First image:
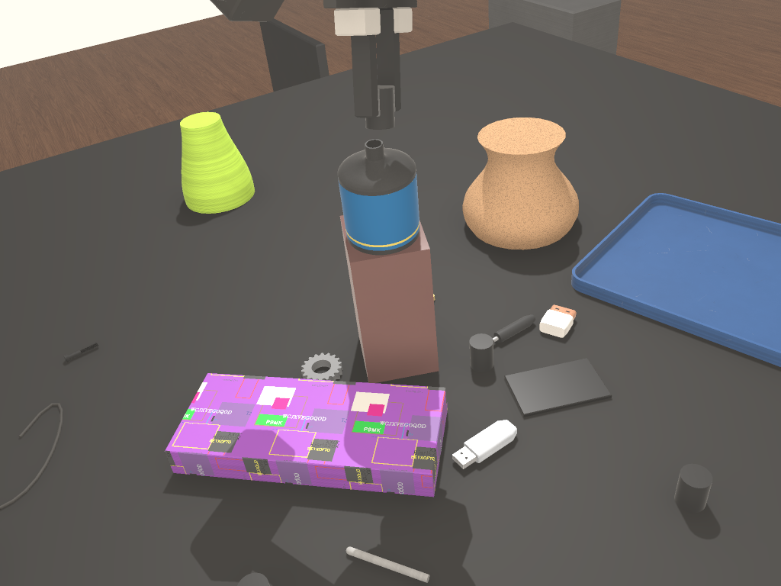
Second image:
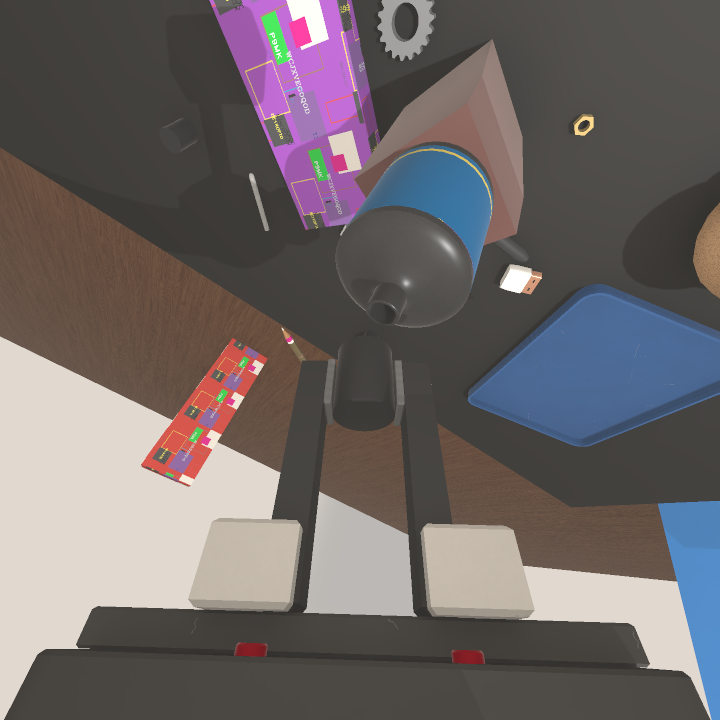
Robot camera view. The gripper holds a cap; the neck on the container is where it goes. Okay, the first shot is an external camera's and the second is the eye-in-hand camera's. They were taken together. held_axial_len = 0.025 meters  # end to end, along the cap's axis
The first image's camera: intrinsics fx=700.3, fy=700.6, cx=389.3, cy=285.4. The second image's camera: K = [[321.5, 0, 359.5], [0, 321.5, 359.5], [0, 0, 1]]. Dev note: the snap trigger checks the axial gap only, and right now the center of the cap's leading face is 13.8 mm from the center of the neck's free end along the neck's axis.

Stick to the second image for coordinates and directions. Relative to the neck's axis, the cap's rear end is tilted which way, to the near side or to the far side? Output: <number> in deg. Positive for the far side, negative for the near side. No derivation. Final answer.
-12

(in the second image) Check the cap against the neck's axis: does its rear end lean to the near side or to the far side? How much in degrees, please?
near side, 12 degrees

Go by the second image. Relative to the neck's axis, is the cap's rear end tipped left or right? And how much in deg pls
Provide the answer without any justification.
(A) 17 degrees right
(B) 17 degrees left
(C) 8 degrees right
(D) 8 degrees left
A

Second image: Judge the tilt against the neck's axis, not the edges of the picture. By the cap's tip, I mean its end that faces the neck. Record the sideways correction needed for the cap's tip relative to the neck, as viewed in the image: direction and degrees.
Right, 17°

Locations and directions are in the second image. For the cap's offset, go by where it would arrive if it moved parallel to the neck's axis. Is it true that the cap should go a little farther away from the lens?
No

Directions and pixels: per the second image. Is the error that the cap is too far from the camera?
Yes
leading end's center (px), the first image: (380, 127)
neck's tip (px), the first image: (373, 143)
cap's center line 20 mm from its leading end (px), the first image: (379, 95)
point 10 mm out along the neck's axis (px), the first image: (372, 130)
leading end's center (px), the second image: (365, 354)
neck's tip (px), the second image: (382, 313)
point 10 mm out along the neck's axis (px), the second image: (372, 334)
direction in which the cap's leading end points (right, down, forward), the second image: [0.03, -0.75, 0.66]
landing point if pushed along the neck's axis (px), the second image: (378, 325)
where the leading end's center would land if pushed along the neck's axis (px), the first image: (382, 146)

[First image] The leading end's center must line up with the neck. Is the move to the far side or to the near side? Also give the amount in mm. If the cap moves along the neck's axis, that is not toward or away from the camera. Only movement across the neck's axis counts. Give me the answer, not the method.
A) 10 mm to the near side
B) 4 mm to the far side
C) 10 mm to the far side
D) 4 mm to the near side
B

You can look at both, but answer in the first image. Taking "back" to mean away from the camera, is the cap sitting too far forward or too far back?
too far forward
